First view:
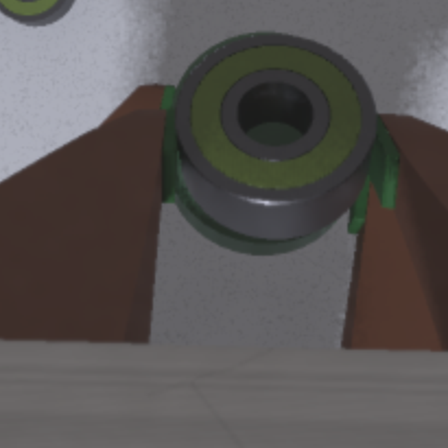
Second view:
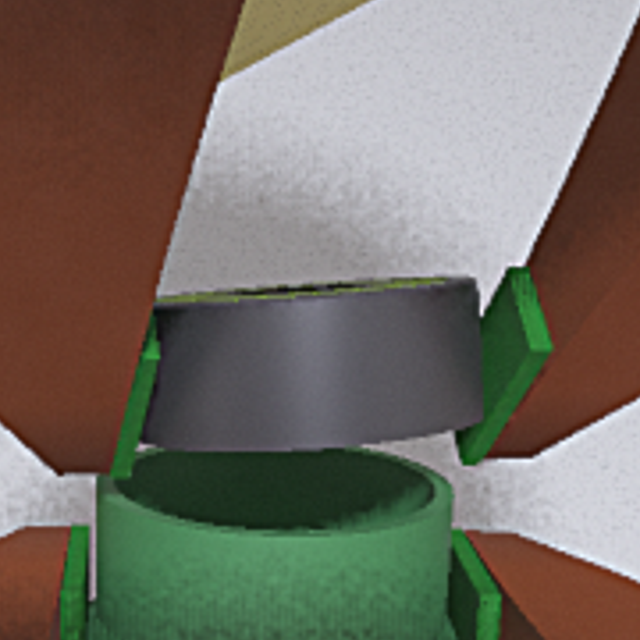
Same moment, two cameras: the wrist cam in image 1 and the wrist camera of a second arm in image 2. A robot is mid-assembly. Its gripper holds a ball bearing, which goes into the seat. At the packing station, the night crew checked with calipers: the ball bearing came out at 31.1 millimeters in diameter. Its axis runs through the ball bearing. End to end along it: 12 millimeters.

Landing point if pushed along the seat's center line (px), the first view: (269, 170)
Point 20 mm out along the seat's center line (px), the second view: (281, 277)
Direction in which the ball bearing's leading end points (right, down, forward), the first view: [0.07, 0.55, 0.83]
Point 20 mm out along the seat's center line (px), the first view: (278, 64)
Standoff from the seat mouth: 8.2 mm
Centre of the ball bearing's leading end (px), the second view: (307, 425)
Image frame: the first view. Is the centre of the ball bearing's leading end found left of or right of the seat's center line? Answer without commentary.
Right
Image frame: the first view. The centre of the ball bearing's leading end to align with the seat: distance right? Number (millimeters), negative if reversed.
-2.1
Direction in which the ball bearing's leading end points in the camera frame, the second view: [0.07, 0.98, 0.16]
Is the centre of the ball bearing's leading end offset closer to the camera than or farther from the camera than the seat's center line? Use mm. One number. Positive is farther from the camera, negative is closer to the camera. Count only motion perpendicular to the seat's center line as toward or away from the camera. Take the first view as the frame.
-10.0
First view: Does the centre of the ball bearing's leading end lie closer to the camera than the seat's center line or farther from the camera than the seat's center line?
Closer
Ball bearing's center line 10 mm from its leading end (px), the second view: (300, 313)
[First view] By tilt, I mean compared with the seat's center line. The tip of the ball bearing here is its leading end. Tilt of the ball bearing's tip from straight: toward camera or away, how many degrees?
Toward, 7°
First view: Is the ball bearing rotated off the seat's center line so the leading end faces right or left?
Right
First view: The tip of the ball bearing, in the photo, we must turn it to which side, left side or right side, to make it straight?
left
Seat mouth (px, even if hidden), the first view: (268, 116)
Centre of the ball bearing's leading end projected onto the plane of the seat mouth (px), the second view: (303, 512)
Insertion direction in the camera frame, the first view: [0.01, 0.43, 0.90]
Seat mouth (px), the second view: (273, 481)
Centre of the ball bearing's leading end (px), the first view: (273, 152)
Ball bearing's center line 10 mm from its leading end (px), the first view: (274, 120)
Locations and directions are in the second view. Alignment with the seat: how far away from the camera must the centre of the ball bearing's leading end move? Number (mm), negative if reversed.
9.8
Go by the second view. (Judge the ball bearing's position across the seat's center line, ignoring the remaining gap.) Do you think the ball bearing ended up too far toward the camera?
Yes
